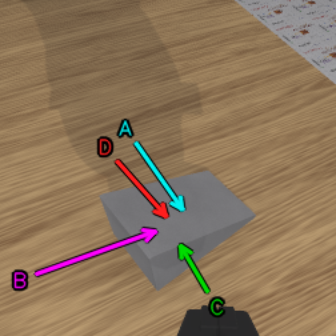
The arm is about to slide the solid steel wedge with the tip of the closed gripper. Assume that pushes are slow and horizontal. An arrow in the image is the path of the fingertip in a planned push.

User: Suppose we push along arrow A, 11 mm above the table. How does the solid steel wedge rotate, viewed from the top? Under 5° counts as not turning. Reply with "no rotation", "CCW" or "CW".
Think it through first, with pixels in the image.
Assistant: The push goes from (136, 143) to (182, 209).
In the image, it goes mostly down.
The center of mass is at (170, 223).
The push's line passes right of the center of mass.
Pushing down, right of the center of mass, turns it clockwise.
Answer: CW
